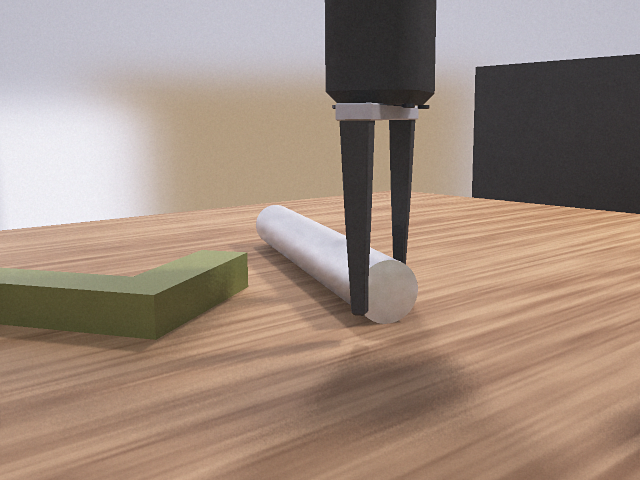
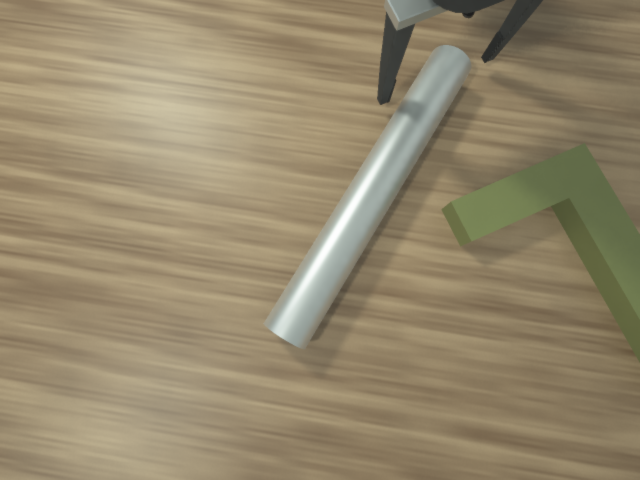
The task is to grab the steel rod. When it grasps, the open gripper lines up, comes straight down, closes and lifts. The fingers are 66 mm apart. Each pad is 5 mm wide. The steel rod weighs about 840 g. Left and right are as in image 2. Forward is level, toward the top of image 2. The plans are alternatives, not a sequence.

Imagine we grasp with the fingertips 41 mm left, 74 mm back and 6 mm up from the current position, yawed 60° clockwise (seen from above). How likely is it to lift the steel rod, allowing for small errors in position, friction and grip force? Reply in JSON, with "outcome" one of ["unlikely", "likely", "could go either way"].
{"outcome": "could go either way"}

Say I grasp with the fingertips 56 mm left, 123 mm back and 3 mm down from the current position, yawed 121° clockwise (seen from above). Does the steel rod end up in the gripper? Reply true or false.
false

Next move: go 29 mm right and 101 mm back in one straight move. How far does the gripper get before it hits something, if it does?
About 9 mm

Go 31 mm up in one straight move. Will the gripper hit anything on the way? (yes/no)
no
